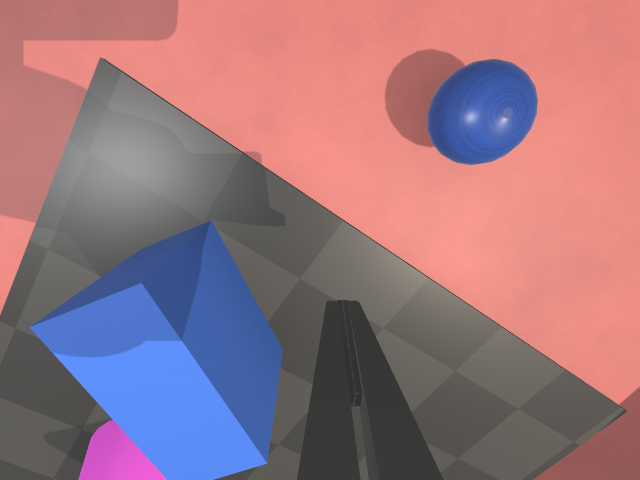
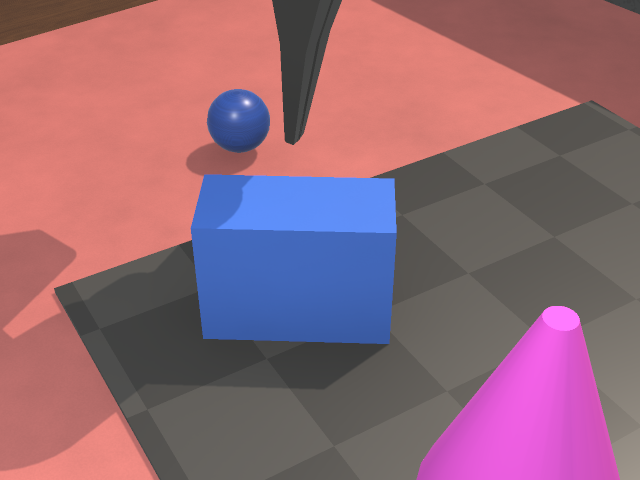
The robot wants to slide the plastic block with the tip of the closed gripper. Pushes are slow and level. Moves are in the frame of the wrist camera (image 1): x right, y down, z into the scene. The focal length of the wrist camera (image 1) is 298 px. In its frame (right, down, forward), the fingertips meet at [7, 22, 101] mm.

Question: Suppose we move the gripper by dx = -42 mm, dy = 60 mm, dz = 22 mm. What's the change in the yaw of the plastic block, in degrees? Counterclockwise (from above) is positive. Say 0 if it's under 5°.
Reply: -22

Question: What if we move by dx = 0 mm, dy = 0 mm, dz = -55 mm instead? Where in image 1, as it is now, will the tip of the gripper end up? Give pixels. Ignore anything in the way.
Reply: [368, 382]

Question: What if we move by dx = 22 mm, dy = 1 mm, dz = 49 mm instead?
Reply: [379, 285]

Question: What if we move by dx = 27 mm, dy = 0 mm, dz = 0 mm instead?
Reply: [420, 305]

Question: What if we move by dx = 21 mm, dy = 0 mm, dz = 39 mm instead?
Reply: [380, 287]

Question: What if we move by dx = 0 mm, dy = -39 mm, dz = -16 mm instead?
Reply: [346, 179]

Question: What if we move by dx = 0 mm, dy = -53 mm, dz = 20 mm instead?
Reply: [338, 164]

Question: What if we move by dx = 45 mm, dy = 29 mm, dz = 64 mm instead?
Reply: [414, 331]

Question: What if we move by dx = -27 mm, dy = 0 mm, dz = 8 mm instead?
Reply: [265, 300]
